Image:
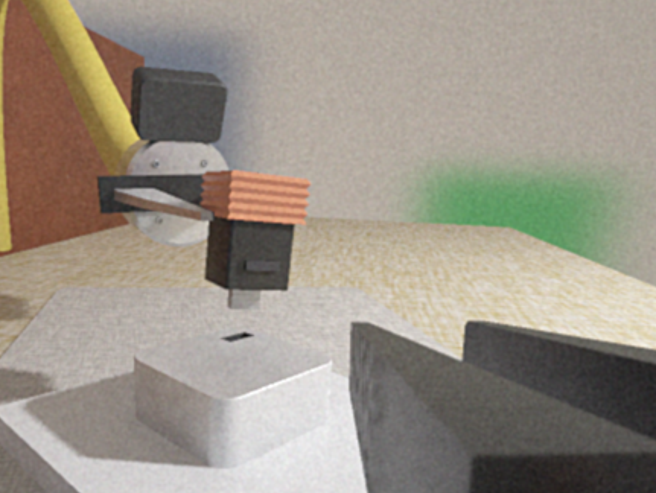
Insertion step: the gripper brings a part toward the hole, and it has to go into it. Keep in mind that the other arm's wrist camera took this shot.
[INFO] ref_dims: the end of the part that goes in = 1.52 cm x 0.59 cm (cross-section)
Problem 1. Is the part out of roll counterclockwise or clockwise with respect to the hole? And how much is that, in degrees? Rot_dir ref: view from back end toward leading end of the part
clockwise, 20°
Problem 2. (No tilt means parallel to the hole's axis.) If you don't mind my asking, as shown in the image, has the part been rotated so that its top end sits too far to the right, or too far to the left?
Its top end sits 3° too far to the right.
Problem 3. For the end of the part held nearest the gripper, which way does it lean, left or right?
right
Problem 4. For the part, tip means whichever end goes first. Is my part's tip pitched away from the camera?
No.
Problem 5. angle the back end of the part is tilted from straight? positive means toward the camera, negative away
-4°
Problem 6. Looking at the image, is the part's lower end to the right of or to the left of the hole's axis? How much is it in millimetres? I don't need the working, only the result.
right, 2.4 mm
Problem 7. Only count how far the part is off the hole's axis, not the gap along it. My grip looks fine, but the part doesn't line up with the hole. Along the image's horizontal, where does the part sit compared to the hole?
To the right of it.
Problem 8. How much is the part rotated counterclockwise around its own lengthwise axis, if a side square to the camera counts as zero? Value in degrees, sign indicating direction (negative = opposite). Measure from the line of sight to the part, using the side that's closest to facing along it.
24
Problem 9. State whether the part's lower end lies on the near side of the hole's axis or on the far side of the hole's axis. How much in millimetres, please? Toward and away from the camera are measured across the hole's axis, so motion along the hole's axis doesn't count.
Unclear from this view: probably between 1.0 mm to the near side and 10.0 mm to the far side. I'd look again from closer, or from another side.
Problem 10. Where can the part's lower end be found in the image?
(243, 308)
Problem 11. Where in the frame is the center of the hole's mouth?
(237, 336)
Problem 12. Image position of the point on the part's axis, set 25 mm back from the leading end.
(247, 259)
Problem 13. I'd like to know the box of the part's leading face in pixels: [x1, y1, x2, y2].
[227, 307, 258, 309]
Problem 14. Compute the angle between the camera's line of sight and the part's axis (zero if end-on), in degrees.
79°
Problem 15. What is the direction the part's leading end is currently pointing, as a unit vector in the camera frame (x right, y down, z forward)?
[-0.09, 0.97, 0.20]
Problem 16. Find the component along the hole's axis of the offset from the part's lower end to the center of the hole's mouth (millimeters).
14.7 mm
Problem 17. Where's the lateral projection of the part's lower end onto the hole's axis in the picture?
(238, 309)
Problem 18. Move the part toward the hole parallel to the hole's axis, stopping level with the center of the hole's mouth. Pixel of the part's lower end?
(242, 336)
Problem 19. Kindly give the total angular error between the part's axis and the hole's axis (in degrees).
5°
